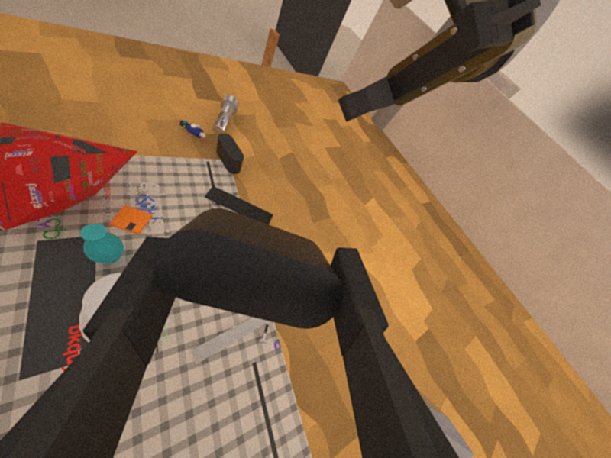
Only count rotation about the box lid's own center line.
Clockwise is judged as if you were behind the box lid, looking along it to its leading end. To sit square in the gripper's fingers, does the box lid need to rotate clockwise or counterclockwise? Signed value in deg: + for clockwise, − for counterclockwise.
-17
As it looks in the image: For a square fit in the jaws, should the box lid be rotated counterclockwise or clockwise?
Counterclockwise
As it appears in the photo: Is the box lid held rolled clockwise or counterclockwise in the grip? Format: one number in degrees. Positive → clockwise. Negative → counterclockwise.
17
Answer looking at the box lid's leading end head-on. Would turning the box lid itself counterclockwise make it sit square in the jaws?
No
